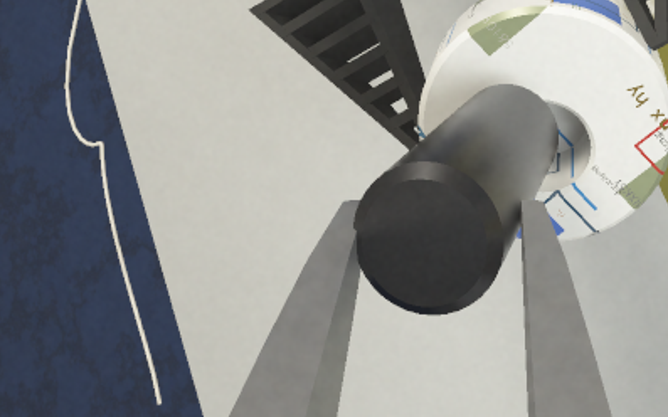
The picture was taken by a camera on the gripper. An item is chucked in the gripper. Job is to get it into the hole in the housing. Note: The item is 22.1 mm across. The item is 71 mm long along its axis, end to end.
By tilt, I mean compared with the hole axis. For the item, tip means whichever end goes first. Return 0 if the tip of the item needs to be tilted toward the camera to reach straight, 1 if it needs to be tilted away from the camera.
0
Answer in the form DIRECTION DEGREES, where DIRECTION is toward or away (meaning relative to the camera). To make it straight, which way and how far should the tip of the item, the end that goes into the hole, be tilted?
toward 12
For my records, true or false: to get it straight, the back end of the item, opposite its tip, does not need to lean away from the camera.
False
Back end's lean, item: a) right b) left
b
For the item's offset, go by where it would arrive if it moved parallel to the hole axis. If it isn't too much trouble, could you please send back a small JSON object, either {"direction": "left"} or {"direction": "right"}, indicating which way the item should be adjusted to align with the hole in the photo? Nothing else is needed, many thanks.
{"direction": "right"}
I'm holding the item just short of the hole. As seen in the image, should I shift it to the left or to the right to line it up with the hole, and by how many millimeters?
To the right, 7.6 mm
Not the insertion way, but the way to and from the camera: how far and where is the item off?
7.8 mm too close to the camera
